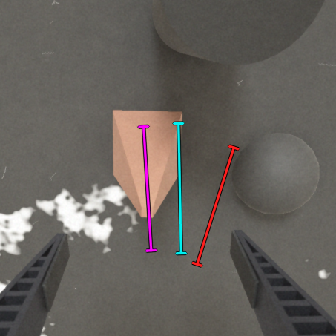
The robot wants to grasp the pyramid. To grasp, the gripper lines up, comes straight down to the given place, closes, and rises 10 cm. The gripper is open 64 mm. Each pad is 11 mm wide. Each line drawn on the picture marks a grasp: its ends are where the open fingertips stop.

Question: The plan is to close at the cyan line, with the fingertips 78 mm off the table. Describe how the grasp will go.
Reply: The fingers miss it, and close on air.
